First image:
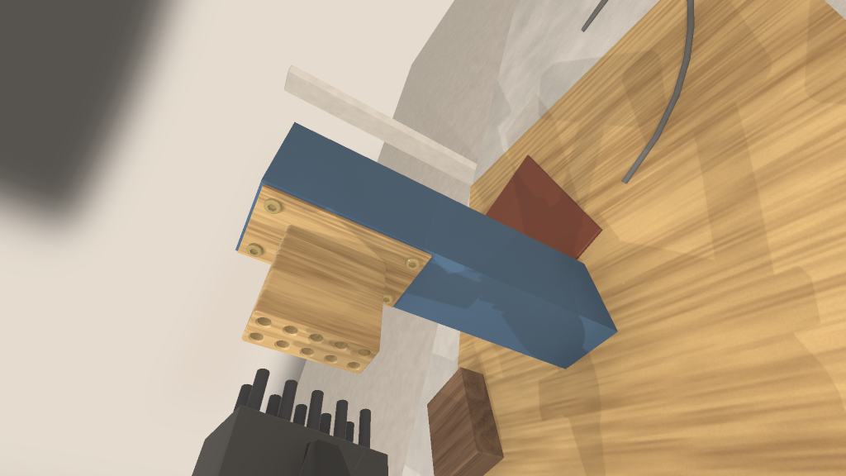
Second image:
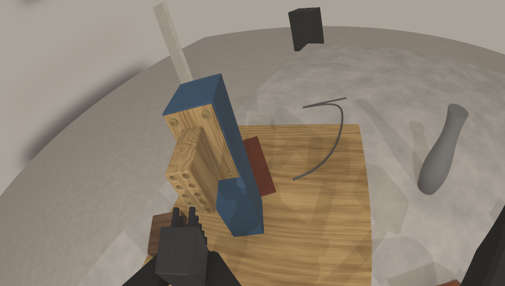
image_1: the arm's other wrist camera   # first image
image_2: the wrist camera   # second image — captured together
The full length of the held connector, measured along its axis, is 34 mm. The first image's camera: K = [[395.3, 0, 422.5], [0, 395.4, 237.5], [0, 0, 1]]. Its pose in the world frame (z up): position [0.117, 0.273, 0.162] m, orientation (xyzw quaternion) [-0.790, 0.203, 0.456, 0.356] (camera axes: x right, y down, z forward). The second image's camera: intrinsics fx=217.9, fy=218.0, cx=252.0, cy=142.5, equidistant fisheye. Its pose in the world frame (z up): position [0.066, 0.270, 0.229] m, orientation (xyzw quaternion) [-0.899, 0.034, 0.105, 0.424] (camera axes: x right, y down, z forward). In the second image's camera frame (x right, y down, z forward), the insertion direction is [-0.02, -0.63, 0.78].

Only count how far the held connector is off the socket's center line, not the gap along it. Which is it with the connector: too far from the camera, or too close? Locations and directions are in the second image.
Too far from the camera, 0.9 mm.
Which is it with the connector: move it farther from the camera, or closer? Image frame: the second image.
Move it closer to the camera, 0.9 mm.
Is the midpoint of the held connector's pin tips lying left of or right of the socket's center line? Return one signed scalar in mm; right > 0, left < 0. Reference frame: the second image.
3.0
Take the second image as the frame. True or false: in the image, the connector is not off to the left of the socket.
True
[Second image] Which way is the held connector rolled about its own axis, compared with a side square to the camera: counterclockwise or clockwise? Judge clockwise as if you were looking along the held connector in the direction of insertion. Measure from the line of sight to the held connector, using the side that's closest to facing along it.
counterclockwise
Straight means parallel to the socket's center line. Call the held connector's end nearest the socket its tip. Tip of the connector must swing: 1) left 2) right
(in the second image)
2
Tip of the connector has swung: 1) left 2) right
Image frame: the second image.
1
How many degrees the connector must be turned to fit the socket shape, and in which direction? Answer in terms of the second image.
12° counterclockwise
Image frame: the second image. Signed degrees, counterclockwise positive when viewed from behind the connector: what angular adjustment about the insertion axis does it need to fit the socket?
+12
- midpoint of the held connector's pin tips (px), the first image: (309, 400)
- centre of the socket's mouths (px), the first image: (311, 345)
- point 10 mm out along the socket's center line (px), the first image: (305, 374)
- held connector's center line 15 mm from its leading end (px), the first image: (300, 456)
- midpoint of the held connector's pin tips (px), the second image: (191, 224)
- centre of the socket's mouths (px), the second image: (191, 195)
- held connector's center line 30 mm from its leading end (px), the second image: (189, 278)
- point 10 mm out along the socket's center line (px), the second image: (188, 210)
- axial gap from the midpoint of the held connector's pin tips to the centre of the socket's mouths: 18.3 mm
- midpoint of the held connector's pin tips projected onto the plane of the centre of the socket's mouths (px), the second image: (196, 197)
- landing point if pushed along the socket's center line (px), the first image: (321, 344)
